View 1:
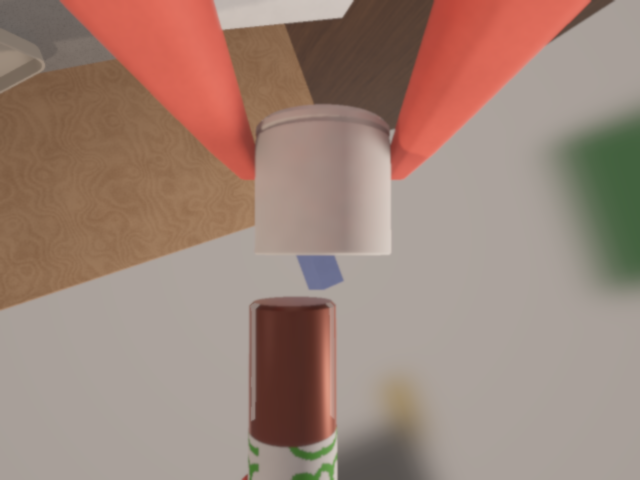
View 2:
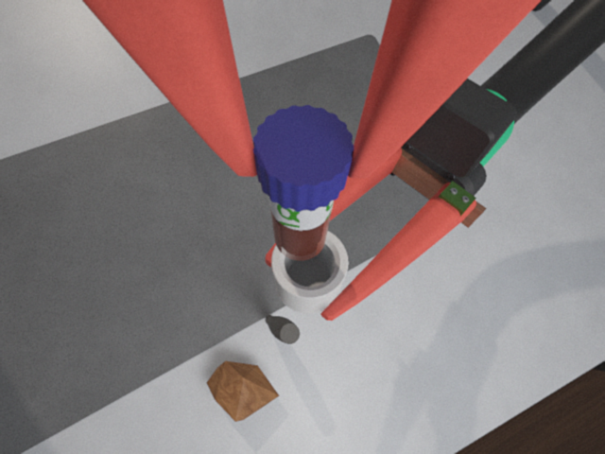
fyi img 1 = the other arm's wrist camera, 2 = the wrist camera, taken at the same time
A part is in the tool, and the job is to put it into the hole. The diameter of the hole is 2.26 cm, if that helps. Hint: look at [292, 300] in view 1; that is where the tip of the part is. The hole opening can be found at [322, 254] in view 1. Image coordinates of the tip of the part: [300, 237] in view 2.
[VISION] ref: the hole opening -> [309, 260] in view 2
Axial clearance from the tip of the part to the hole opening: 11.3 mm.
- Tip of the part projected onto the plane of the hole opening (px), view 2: [299, 247]
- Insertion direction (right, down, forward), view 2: [-0.02, 0.43, 0.90]
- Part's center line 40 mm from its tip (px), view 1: [292, 468]
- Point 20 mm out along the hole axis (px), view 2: [311, 242]
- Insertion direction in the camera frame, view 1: [0.00, -1.00, 0.04]
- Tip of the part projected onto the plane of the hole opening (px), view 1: [293, 254]
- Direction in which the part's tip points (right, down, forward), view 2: [-0.02, 0.43, 0.90]
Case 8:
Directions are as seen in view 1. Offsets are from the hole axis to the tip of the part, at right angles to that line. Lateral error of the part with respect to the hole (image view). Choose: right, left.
Left
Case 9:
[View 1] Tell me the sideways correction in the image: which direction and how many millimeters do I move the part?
Right, 7.4 mm
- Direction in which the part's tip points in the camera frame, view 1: [0.00, -1.00, 0.05]
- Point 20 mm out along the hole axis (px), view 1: [322, 335]
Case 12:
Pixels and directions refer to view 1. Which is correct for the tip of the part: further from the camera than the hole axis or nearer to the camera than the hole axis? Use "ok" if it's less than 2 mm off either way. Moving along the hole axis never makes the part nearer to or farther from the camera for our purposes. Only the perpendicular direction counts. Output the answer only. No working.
ok
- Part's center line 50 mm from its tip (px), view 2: [302, 167]
